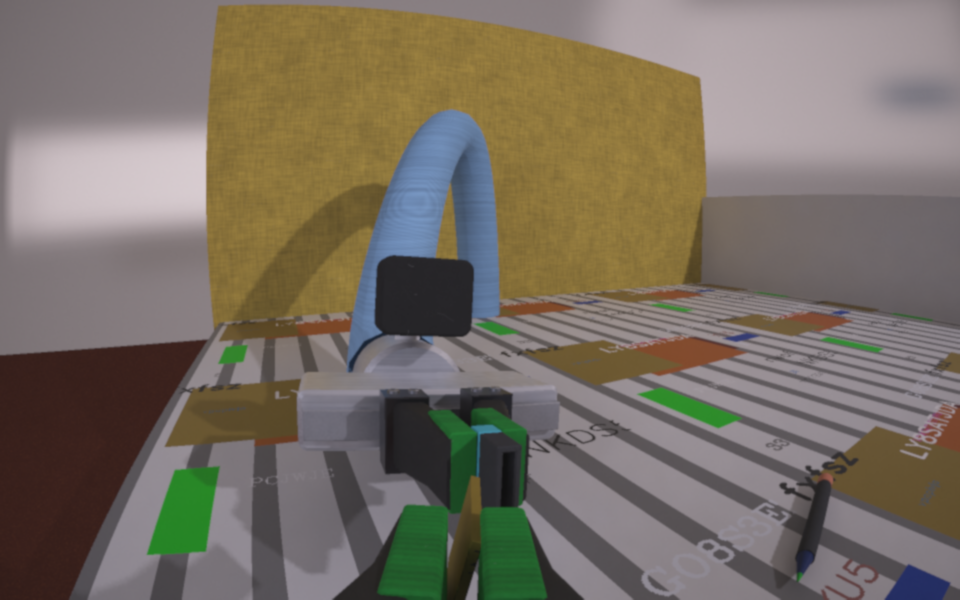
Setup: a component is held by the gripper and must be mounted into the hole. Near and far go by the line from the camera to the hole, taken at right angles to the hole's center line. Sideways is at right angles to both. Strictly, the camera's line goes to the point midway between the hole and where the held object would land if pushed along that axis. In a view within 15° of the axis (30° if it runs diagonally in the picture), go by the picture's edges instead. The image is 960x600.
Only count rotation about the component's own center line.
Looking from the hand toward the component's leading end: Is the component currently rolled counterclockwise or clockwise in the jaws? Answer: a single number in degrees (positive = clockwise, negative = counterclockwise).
12.2
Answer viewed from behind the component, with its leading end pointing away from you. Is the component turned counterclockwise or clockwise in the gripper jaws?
Clockwise
